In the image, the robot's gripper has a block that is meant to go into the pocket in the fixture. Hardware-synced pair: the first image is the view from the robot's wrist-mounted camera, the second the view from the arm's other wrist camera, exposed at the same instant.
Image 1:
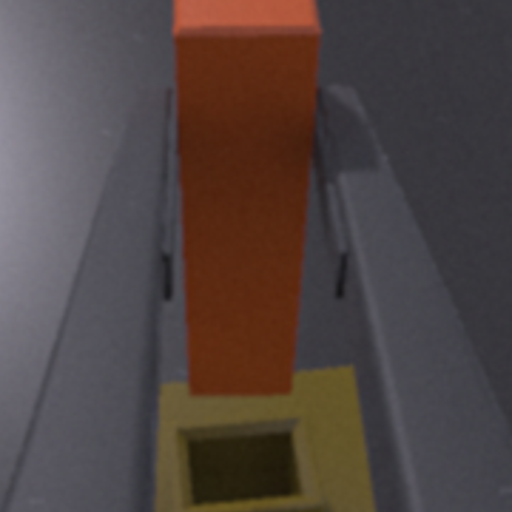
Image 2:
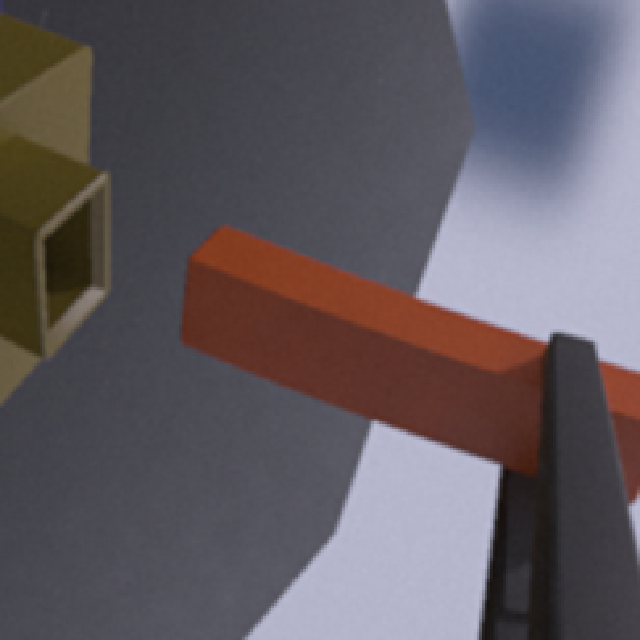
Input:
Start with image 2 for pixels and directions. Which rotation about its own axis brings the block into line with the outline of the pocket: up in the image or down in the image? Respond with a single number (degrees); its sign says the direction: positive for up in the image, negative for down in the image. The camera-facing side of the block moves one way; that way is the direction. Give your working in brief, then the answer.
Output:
Across its tip, its midline runs from [193, 320] to [202, 243]
Matched to the pocket, that would run from [195, 317] to [200, 245]
So it's rolled about 5° up in the image
Answer: -5

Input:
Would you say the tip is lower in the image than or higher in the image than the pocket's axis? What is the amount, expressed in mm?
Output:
5.7 mm higher

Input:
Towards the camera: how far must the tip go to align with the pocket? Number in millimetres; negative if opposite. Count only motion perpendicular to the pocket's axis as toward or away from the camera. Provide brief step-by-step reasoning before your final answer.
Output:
Image 2: tip at [198, 282], pocket at [76, 268]
Image 1: tip at [239, 371], pocket at [243, 463]
Let g be the gap along the axis, d the offset away from image 2's camera, and s the offset downward in image 2
s ≈ -5.7 mm
In image 2 it looks 18.8 mm out along the axis: 0.9 g + 0.44 d + 0.01 s = 18.8
In image 1 it looks -1.2 mm across the axis (right is positive): 0.6 d + 0.8 s = -1.2
Solving: g = 18.2 mm, d = 5.6 mm
Answer: 5.6

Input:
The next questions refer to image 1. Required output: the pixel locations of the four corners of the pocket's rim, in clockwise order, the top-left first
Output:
[185, 435], [292, 425], [304, 491], [192, 502]

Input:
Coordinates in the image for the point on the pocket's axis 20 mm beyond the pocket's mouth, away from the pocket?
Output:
[245, 404]

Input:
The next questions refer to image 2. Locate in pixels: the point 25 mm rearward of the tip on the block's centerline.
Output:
[342, 340]

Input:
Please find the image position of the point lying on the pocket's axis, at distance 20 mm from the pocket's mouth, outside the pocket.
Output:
[184, 316]

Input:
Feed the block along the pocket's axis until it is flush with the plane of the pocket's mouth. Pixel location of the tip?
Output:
[102, 241]

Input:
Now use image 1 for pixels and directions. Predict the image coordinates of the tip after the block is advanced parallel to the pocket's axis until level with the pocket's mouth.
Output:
[238, 426]
